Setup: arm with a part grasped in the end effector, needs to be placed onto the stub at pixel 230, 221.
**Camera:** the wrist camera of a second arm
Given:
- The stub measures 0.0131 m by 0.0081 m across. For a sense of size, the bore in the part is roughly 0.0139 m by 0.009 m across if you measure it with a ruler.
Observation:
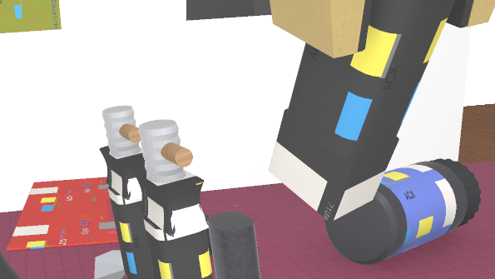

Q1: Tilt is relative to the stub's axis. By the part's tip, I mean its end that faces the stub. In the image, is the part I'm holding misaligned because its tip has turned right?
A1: No

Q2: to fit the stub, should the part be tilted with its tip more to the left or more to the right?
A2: right

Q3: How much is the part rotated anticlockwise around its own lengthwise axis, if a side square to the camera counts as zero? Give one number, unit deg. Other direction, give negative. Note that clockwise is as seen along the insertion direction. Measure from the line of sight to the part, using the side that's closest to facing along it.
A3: -33

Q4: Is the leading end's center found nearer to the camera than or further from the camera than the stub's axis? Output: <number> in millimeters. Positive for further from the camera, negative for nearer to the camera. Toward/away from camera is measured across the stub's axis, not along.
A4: -9

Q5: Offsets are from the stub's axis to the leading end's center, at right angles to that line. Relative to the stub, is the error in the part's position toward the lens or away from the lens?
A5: Toward the lens

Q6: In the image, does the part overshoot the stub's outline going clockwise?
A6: No.

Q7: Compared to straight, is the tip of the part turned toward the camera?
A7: No

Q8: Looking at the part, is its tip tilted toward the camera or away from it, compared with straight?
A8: away

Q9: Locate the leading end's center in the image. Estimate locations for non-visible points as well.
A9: (319, 185)

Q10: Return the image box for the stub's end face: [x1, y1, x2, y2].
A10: [207, 211, 253, 231]

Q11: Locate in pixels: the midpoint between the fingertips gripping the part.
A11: (376, 23)

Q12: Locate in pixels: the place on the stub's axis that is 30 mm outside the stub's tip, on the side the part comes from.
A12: (212, 86)

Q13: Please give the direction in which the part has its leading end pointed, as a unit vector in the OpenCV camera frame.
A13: [-0.03, 0.69, 0.72]

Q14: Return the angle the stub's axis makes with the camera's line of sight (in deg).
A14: 70

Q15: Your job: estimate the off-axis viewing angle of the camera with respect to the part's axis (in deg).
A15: 51

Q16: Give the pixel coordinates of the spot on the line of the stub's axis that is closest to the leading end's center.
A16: (225, 183)

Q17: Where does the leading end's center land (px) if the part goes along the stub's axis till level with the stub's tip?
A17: (322, 226)
